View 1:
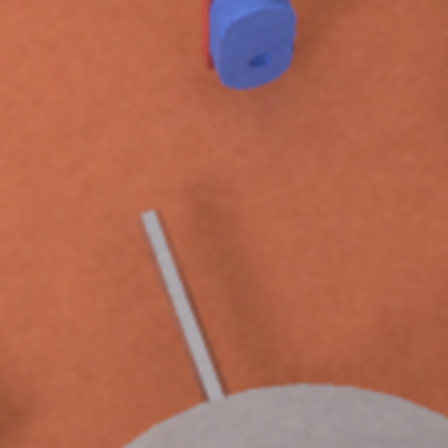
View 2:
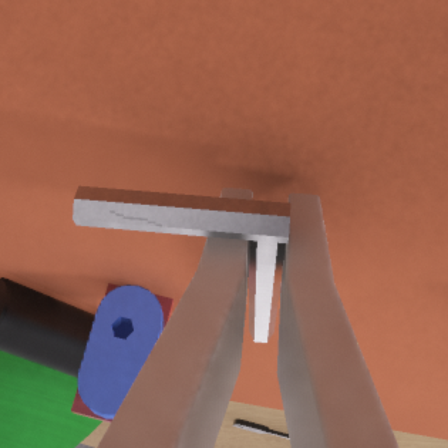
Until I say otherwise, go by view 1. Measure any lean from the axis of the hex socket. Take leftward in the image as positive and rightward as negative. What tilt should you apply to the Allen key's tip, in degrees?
-2.7°
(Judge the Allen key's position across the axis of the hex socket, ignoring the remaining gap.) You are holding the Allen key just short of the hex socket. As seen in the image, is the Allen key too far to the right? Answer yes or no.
No
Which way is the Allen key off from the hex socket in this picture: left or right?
left
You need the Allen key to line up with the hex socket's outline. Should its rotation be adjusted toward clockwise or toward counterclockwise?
It should be adjusted toward clockwise.
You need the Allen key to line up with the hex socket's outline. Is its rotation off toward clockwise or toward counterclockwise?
It's off toward counterclockwise.
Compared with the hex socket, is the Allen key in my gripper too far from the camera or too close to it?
It's too close to the camera.
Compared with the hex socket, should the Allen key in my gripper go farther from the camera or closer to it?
It should go farther from the camera.
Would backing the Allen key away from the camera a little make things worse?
No
